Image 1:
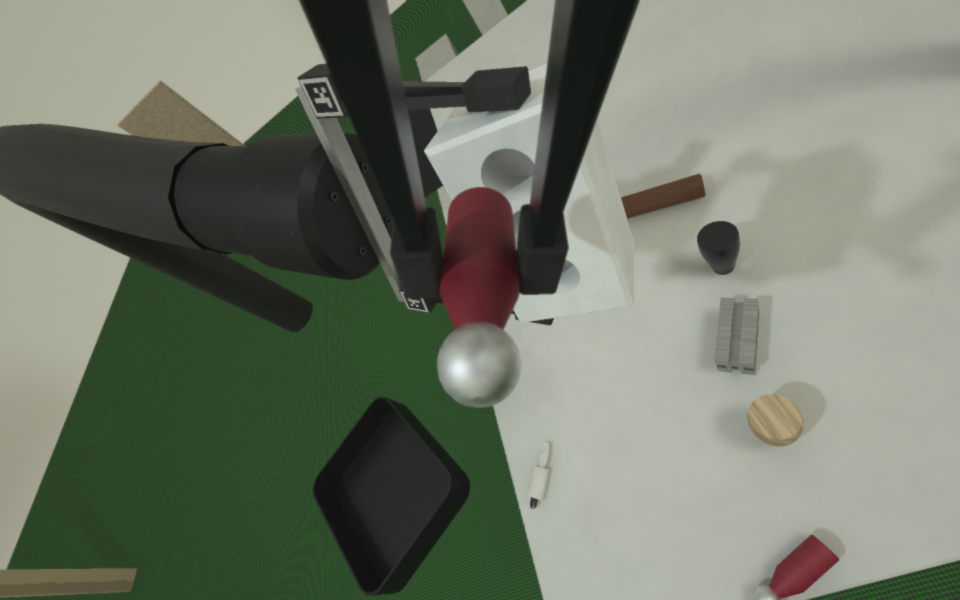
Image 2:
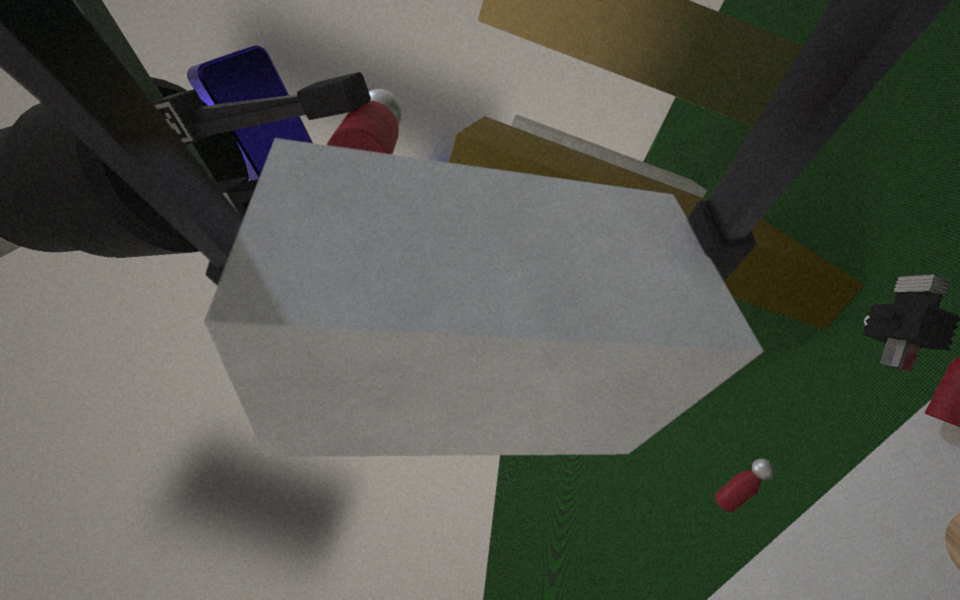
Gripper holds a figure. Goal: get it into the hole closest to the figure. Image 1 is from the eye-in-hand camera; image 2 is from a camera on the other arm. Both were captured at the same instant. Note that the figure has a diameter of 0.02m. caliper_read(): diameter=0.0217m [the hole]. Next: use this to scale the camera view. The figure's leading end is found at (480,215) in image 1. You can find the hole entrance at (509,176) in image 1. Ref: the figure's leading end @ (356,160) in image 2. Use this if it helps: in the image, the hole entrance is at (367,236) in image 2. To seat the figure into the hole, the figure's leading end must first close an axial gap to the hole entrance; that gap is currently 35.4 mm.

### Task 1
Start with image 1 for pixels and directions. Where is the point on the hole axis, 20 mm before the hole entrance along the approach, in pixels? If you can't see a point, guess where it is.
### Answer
(497,205)
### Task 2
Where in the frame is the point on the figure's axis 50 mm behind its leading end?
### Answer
(479,338)
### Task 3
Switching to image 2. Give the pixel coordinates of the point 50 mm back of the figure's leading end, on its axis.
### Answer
(378,116)
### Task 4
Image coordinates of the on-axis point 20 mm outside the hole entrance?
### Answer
(373,191)
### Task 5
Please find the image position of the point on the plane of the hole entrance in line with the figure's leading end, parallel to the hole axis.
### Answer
(344,235)
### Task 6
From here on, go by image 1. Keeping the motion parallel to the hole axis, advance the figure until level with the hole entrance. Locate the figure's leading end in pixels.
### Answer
(503,161)
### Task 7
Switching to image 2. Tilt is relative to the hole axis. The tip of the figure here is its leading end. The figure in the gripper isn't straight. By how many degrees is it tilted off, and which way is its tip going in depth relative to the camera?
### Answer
12°, tip toward the camera
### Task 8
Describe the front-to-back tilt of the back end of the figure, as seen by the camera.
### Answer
Leaning away from the camera
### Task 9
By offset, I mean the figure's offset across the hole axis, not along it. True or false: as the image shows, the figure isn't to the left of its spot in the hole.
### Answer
False
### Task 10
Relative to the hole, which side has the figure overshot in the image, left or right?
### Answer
Left
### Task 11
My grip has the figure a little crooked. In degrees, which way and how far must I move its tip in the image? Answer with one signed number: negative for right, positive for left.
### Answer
-6°
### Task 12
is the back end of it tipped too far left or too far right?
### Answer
right
